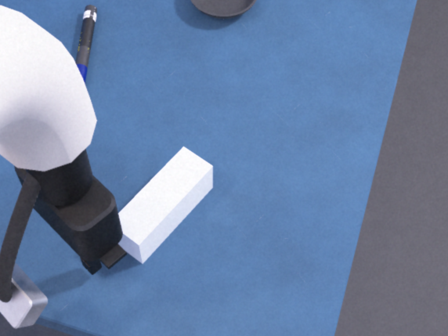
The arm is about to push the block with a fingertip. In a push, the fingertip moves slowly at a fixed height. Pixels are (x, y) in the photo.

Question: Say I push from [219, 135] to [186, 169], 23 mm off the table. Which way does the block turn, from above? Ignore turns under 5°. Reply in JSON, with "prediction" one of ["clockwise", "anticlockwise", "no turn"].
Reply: {"prediction": "no turn"}
